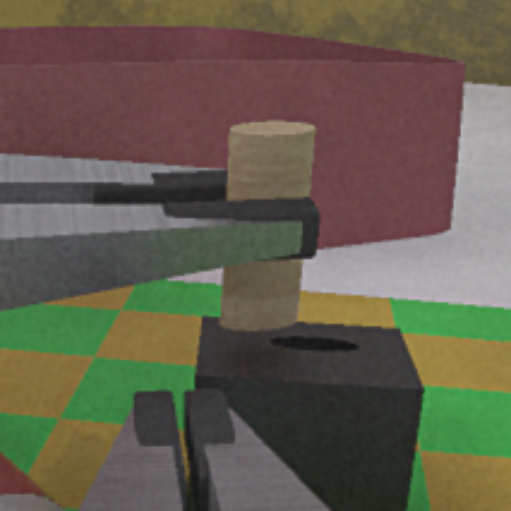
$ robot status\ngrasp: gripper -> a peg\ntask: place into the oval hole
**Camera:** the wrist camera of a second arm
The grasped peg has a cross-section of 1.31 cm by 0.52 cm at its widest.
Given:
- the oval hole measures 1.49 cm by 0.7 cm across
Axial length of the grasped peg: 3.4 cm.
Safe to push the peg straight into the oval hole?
No. Swing the peg's rear end 14 degrees farther from the camera, pivoting on its lower end. Roll it 13 degrees clockwise, as seen from its rear end. Shift the peg 9.5 mm right. Then push it straight in.
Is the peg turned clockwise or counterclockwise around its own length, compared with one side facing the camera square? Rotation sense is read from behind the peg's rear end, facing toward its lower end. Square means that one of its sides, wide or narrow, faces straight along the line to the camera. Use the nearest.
Counterclockwise
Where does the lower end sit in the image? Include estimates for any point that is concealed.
[258, 321]
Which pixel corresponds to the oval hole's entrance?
[314, 343]
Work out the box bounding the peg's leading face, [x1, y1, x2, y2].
[220, 312, 297, 330]
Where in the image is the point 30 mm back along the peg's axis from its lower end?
[271, 153]
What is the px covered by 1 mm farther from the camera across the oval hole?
2.0
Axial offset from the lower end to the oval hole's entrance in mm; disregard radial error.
3.0 mm
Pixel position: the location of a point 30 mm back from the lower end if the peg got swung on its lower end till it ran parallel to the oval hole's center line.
[270, 140]
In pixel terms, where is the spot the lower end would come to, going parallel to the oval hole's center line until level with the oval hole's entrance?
[257, 338]
